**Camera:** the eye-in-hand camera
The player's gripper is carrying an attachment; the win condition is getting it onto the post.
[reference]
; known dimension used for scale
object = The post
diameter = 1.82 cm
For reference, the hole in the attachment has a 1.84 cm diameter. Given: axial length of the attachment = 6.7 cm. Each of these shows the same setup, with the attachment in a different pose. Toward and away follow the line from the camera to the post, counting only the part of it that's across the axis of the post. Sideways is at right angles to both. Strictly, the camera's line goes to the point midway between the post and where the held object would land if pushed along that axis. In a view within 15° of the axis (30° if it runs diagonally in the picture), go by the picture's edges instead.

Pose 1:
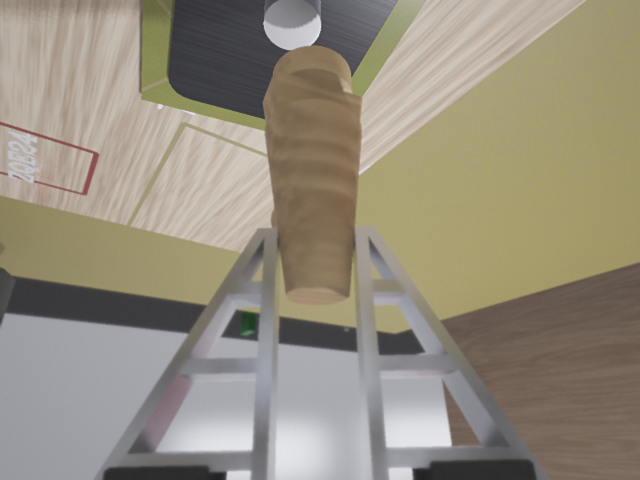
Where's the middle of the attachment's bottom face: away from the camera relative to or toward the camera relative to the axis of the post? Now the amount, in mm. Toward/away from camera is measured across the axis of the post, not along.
0 mm

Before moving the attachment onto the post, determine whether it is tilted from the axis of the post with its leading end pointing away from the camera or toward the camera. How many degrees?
0°
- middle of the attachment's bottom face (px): (312, 78)

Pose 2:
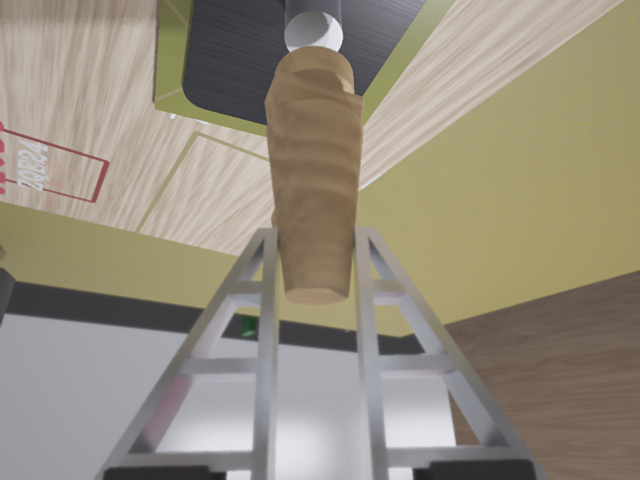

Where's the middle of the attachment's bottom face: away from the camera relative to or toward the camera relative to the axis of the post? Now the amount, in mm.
0 mm

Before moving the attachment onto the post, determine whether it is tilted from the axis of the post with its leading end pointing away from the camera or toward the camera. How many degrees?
0°
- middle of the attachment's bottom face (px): (314, 78)

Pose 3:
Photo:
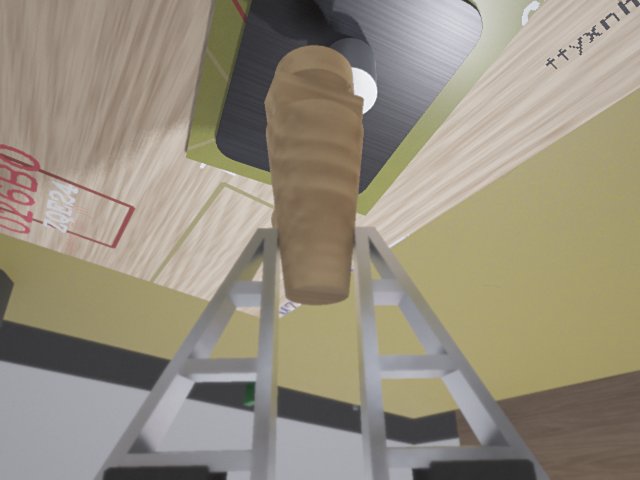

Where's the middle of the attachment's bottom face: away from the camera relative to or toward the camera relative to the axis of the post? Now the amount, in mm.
toward, 8 mm

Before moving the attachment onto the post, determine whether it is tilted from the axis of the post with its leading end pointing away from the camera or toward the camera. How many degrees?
toward, 10°
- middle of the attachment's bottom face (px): (314, 78)

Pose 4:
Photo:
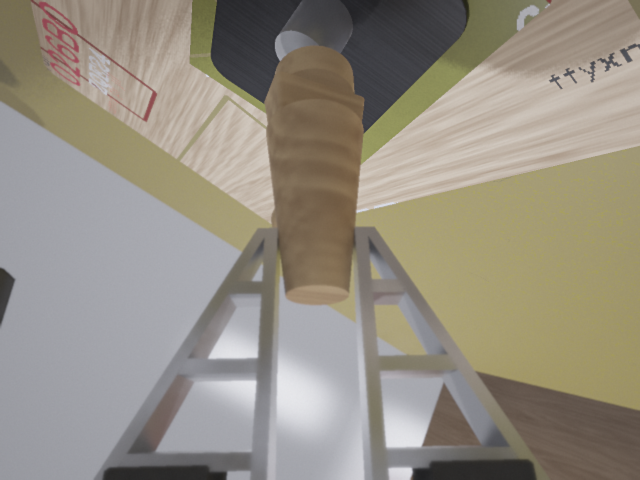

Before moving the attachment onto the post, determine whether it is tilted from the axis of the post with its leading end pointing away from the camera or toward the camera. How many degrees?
away, 17°
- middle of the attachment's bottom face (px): (314, 78)

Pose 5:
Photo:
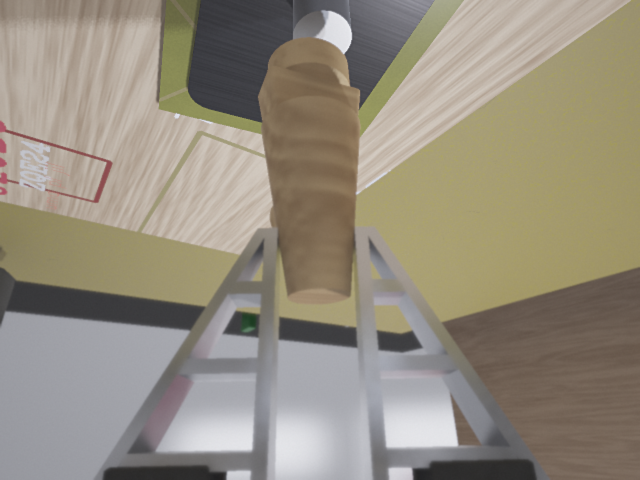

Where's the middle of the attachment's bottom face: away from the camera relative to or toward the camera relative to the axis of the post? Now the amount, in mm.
toward, 2 mm

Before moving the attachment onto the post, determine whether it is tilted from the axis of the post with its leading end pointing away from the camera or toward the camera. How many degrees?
toward, 3°
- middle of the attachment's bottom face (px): (307, 70)

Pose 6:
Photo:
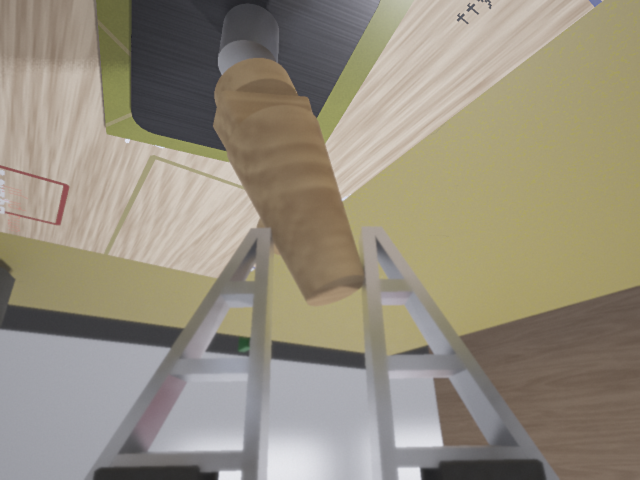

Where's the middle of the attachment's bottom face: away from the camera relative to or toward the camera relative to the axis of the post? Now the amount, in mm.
toward, 1 mm

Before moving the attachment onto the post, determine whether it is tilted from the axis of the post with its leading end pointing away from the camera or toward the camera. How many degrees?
away, 5°
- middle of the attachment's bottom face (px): (253, 92)

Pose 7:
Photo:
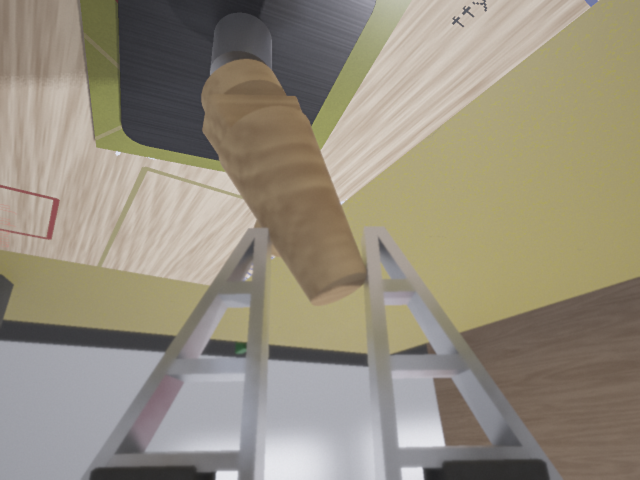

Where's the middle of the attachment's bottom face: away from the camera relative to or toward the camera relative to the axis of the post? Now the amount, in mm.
0 mm
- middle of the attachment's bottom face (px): (240, 94)

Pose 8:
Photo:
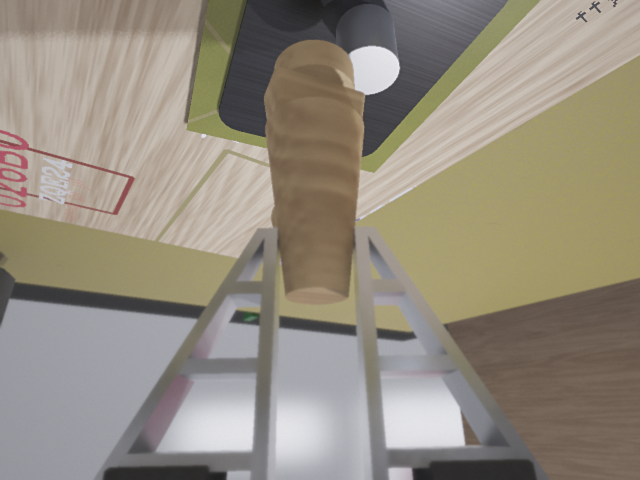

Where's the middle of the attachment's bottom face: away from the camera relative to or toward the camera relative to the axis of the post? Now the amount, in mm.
toward, 4 mm

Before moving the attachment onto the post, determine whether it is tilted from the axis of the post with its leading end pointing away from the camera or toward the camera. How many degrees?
0°
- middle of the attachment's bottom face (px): (314, 72)
